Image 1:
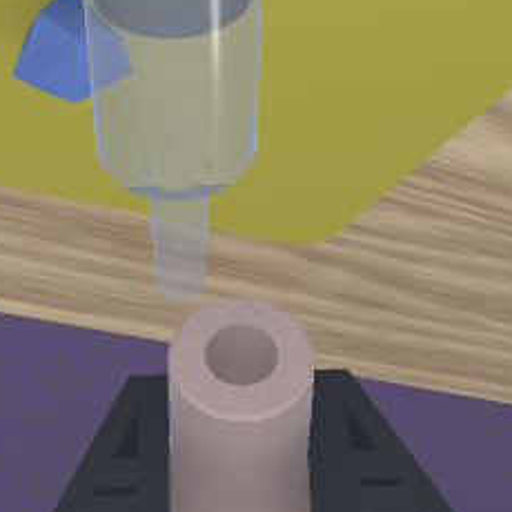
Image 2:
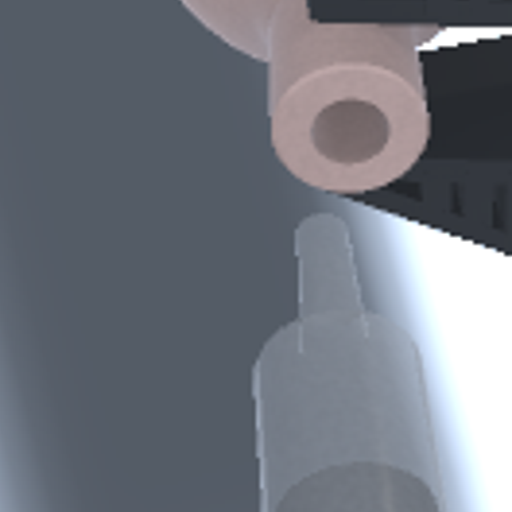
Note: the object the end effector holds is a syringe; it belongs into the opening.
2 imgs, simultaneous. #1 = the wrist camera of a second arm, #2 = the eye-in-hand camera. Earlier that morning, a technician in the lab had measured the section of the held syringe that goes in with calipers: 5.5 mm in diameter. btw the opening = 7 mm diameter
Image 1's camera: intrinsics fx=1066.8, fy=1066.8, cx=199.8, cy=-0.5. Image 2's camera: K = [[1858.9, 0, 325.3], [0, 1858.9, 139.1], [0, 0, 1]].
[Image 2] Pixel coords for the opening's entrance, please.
[350, 132]
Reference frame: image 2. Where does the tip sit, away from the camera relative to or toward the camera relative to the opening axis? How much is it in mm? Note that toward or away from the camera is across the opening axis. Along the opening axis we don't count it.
5.5 mm away
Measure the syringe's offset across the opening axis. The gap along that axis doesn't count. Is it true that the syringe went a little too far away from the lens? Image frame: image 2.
Yes
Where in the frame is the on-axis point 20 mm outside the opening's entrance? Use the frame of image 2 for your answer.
[363, 276]
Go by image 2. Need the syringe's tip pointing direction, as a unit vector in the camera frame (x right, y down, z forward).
[-0.07, -0.58, 0.81]
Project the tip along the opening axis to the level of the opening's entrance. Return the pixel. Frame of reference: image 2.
[318, 184]
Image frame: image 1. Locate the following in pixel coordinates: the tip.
[180, 281]
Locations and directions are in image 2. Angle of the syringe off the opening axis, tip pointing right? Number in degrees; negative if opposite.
-2
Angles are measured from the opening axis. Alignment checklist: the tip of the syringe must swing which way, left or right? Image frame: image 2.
right
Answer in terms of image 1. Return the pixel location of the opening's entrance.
[241, 354]
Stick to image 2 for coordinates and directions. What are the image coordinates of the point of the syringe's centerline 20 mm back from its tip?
[340, 391]
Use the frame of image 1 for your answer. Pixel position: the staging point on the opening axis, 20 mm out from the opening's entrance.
[244, 203]
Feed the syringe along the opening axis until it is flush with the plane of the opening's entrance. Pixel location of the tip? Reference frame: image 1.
[181, 331]
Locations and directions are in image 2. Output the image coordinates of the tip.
[322, 233]
